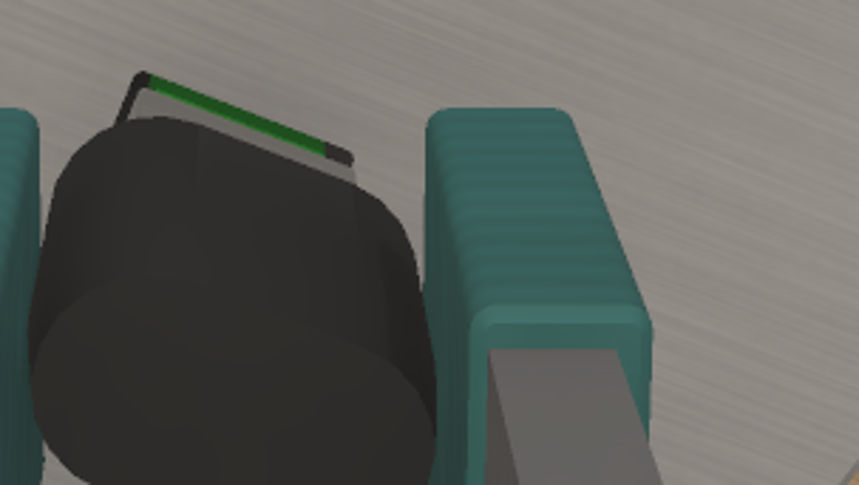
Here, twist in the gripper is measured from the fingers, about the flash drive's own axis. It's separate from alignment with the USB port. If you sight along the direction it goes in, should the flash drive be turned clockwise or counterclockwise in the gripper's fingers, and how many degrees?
Counterclockwise, 22.1 degrees
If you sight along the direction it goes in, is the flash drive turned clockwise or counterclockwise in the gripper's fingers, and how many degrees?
Clockwise, 22.1 degrees
